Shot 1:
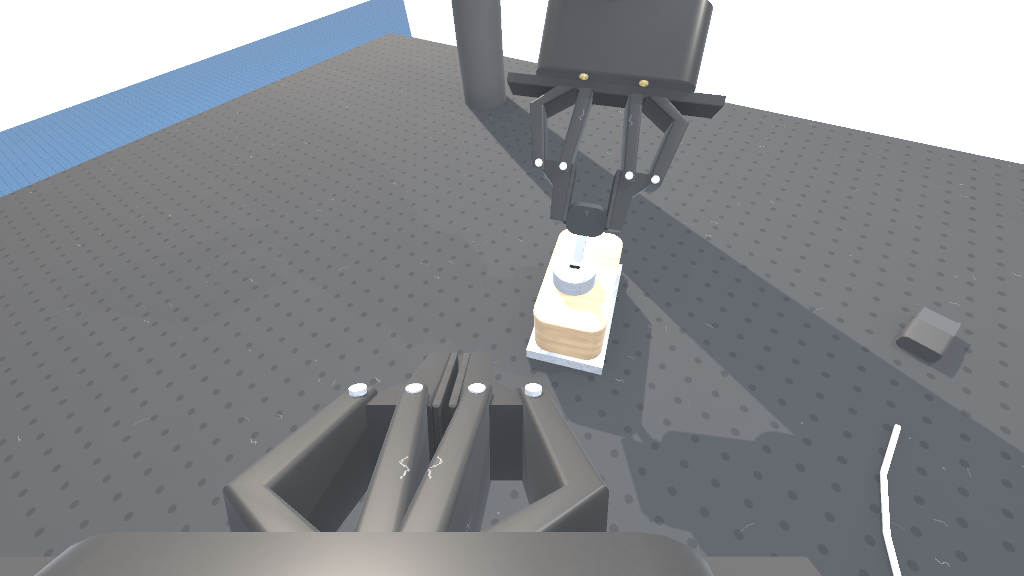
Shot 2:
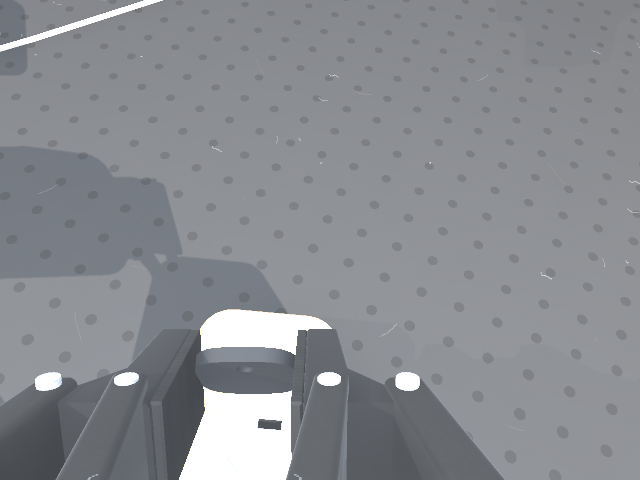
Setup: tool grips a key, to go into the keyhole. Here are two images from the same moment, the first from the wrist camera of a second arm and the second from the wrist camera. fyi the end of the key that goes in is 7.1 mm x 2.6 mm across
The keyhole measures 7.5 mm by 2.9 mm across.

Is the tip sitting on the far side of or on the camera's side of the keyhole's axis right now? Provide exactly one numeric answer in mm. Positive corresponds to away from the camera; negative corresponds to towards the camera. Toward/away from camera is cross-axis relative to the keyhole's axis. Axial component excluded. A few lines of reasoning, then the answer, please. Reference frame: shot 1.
Tip at (578, 260), keyhole at (574, 266)
Gap along the axis ≈ 8.1 mm
Pushed straight in, it lands at (577, 268)
Its miss has a component of 1.6 px towards the camera
Scale that way ≈ 1.0 px/mm
Offset = 1.6 / 1.0 = 1.6 mm
Answer: -1.6

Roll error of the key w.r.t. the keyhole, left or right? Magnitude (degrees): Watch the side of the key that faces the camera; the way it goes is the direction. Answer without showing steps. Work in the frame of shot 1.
Right, 4 degrees

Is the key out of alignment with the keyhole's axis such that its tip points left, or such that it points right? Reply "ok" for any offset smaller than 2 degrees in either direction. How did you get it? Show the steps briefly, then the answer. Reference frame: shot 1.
Tip at (578, 260)
50 mm back along its center line: (588, 206)
If it were straight, that would be at (583, 203)
The difference has a component of 6.0 px right
At about 1.66 px/mm, that's 6.0 / 1.66 = 3.6 mm
Its top leans asin(3.6 / 50) = 4° that way, so its tip points left
Answer: Left

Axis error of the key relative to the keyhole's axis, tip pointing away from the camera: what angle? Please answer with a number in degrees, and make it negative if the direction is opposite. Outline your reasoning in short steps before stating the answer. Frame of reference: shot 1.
Tip at (578, 260)
50 mm back along its center line: (588, 206)
If it were straight, that would be at (583, 203)
The difference has a component of 1.9 px towards the camera
At about 1.02 px/mm, that's 1.9 / 1.02 = 1.9 mm
Its top leans asin(1.9 / 50) = 2° that way, so its tip points away from the camera
Answer: 2

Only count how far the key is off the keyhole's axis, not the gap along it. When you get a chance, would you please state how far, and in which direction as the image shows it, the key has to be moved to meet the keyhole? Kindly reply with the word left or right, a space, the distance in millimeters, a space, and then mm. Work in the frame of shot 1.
left 2.1 mm
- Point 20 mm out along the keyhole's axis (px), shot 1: (576, 246)
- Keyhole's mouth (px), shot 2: (269, 424)
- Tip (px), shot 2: (262, 413)
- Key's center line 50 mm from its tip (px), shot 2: (243, 355)
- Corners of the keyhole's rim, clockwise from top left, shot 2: (258, 418), (281, 420), (281, 430), (257, 428)
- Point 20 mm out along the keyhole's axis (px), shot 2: (269, 409)
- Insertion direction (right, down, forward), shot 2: [-0.08, 0.51, 0.86]
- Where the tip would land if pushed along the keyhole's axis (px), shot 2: (262, 419)

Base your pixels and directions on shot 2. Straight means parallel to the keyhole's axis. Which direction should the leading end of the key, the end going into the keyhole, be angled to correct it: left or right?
left

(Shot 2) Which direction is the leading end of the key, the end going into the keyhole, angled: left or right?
right
